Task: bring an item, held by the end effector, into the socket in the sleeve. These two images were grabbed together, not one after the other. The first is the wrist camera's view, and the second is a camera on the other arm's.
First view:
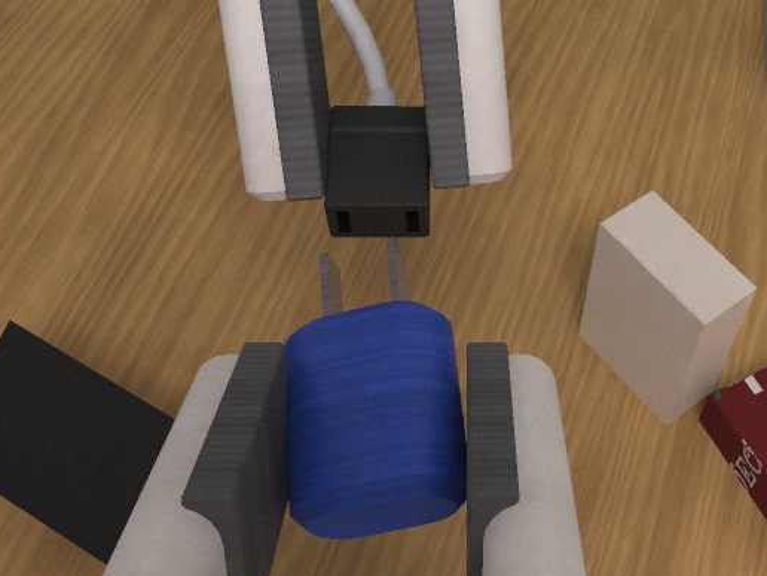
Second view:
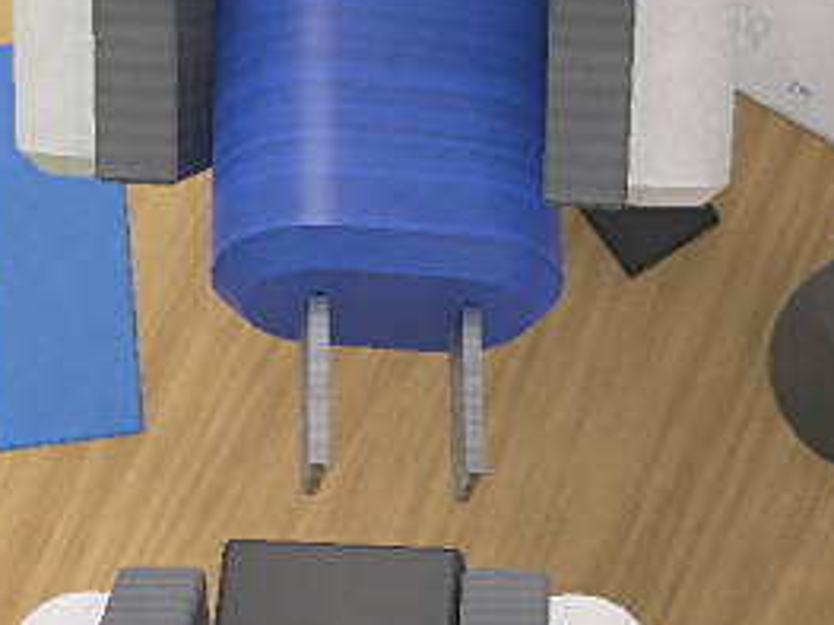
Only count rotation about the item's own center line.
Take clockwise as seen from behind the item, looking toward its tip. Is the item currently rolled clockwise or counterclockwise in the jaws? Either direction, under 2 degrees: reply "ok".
counterclockwise
